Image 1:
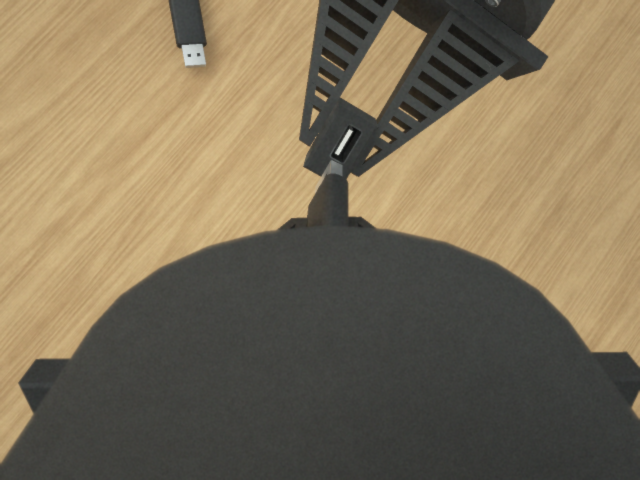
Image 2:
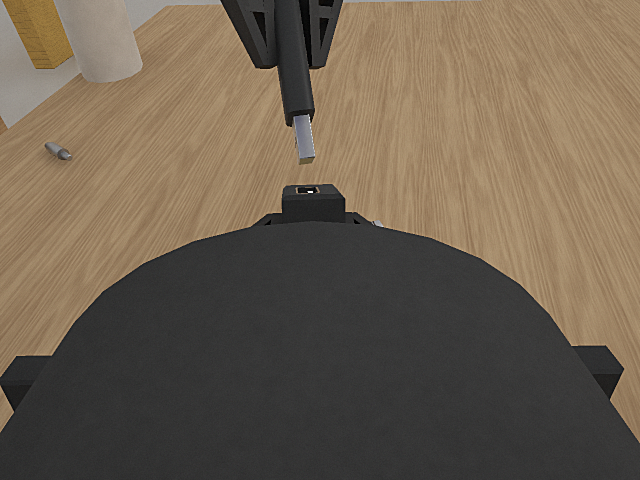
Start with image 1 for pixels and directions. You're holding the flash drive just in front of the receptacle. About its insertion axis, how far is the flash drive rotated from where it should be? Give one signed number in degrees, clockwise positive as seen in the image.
-3°
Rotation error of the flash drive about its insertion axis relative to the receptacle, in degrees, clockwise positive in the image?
-3
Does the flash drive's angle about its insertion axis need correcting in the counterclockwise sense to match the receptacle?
No.
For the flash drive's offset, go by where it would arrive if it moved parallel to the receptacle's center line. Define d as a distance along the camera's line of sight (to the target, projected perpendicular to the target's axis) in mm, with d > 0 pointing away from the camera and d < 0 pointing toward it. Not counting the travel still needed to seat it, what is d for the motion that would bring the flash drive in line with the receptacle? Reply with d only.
-9.4
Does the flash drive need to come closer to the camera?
Yes.
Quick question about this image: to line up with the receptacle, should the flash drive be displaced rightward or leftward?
It should be displaced rightward.
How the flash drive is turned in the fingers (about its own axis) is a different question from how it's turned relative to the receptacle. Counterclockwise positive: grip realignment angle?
+27°
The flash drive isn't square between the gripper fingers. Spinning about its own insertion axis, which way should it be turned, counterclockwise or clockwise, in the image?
counterclockwise
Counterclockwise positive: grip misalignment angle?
-27°
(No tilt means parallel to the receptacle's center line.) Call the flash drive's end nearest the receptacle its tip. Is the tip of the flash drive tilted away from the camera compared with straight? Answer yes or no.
no
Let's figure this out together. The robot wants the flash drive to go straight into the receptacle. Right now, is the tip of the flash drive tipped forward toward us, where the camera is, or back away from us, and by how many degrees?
Forward toward us, 13 degrees.
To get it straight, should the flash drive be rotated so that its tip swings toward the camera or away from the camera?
Away from the camera
